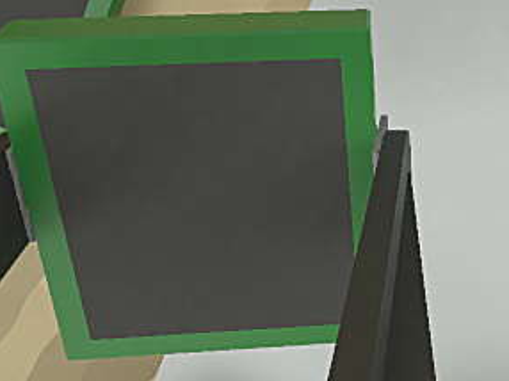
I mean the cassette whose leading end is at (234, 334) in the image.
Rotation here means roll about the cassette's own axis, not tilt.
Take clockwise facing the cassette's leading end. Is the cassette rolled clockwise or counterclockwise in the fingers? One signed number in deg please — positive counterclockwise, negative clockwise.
-6
